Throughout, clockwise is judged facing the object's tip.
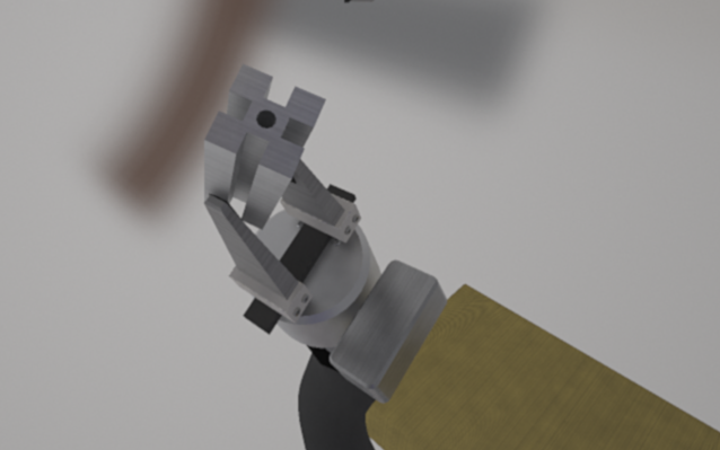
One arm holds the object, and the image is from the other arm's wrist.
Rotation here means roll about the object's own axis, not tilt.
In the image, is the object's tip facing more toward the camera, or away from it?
Toward
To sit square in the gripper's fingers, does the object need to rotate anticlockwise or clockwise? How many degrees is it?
Clockwise, 10°
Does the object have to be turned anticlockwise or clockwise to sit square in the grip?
Clockwise
